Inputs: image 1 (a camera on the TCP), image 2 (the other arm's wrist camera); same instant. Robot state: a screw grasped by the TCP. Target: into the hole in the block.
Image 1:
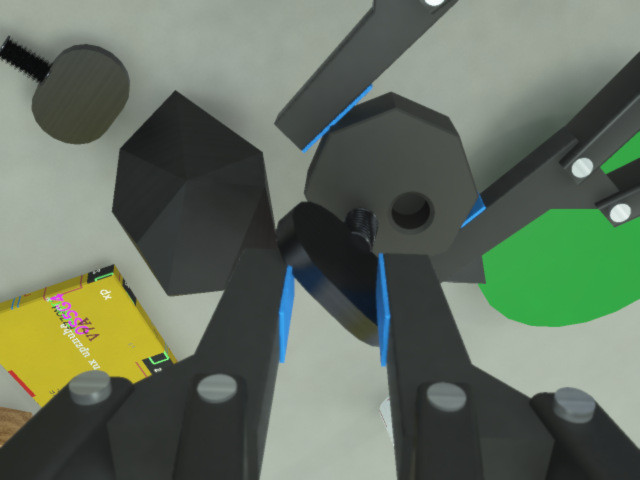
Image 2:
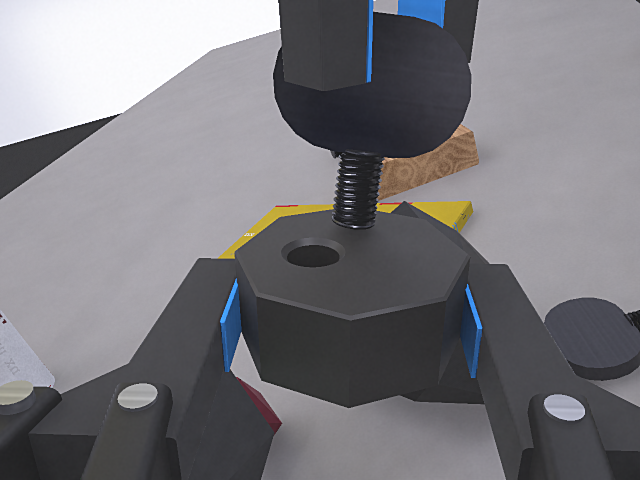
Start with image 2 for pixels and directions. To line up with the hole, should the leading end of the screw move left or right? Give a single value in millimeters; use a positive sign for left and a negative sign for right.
7

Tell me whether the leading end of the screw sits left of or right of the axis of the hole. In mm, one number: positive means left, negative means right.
-7

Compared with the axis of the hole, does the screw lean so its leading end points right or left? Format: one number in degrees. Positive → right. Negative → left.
-6

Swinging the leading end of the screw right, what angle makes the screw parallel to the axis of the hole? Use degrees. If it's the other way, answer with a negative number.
6
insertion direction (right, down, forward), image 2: [0.00, 0.89, 0.45]
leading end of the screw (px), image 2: [353, 222]

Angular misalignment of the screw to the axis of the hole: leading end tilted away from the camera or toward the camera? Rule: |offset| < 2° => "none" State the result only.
toward

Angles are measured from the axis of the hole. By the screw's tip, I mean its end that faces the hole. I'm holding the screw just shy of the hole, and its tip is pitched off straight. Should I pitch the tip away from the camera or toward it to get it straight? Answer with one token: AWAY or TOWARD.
AWAY
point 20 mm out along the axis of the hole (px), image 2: [311, 133]

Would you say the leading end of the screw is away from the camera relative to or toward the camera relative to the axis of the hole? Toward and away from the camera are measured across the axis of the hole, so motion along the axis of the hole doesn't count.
away
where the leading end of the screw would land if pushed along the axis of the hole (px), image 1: [361, 220]
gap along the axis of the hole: 1 mm
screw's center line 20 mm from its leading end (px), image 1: [348, 263]
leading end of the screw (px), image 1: [361, 223]
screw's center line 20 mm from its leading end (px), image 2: [368, 109]
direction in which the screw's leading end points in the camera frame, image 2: [-0.12, 0.93, 0.35]
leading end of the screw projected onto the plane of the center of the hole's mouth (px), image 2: [352, 228]
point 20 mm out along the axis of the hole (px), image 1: [420, 254]
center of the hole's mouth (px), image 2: [313, 251]
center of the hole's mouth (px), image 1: [411, 213]
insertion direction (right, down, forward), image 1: [0.02, -0.44, 0.90]

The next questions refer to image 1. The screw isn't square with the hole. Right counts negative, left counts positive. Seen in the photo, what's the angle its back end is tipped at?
8°
